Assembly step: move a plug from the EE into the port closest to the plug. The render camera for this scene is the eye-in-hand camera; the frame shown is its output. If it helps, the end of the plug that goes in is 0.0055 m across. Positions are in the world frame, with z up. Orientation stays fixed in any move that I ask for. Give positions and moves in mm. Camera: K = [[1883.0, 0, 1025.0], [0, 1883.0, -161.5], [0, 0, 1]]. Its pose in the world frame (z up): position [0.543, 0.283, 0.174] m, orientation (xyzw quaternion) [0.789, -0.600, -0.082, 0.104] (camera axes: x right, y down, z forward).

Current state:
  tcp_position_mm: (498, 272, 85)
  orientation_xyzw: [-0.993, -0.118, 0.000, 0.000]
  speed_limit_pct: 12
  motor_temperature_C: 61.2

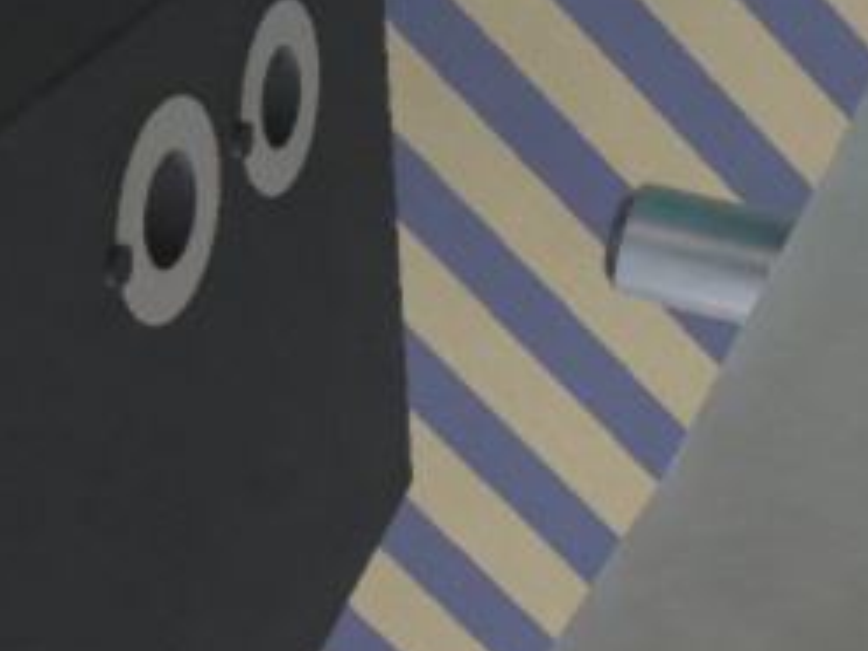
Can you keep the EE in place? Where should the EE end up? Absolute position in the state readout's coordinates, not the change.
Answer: (498, 272, 85)

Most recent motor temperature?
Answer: 61.2 C

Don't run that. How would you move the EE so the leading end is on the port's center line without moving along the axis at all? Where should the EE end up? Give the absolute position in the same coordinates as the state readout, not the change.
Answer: (498, 272, 84)
